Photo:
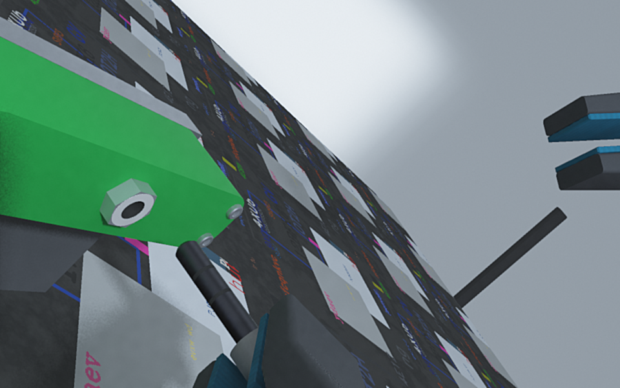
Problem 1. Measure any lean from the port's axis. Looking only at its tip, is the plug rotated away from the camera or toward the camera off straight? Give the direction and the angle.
Away from the camera, 1.5°

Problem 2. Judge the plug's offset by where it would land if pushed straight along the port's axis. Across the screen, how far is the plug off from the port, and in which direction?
5 mm to the right

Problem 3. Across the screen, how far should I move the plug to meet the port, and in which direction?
5 mm to the left

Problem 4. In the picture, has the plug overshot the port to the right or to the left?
It has overshot to the right.
